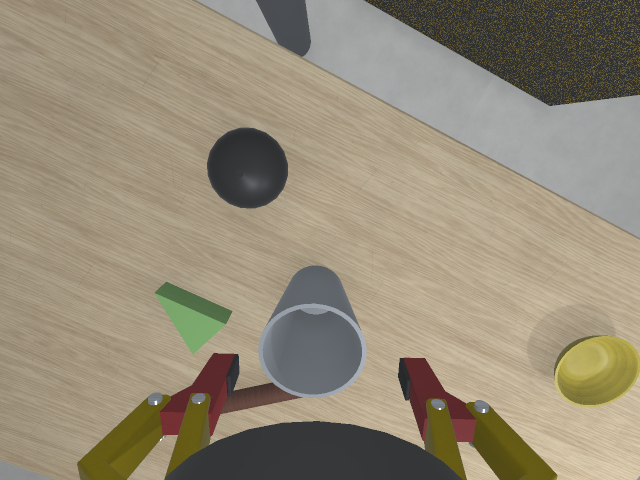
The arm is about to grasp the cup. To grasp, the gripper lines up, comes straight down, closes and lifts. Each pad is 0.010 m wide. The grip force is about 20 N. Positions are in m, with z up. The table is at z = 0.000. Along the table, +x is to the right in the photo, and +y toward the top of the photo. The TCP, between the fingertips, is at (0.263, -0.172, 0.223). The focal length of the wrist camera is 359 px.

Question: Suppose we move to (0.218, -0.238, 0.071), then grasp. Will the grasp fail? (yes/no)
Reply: no

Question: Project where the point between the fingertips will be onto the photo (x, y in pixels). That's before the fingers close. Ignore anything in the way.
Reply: (271, 323)

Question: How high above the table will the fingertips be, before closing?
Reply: 0.071 m

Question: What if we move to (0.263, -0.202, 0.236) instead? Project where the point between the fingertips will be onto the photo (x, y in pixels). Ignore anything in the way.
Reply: (318, 445)

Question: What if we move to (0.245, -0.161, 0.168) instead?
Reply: (289, 289)

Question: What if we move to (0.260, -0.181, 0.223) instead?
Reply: (313, 383)

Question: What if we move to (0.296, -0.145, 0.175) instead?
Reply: (382, 267)
